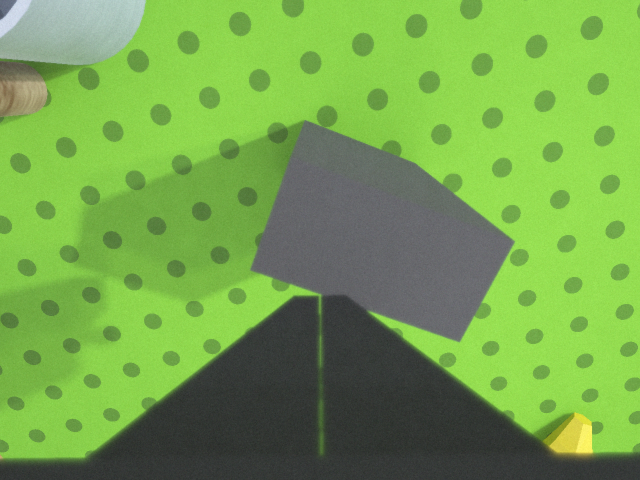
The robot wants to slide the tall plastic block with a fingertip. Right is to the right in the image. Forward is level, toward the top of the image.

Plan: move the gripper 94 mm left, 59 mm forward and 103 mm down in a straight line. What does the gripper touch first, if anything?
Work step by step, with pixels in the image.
Path of the gripper's tip: (320, 326) to (96, 80)
Height above the table: 137 mm to 34 mm
After 15 mm, a finger hits the tall plastic block at (300, 262).
Answer: The tall plastic block
